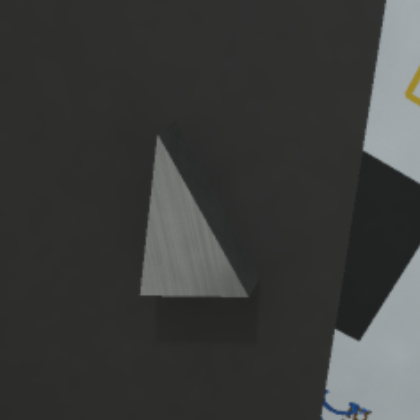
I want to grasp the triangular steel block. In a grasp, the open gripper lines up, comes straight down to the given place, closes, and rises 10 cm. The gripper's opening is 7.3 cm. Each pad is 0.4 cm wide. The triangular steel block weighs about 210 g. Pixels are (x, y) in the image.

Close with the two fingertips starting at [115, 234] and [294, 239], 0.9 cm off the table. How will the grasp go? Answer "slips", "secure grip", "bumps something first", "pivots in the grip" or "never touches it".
secure grip
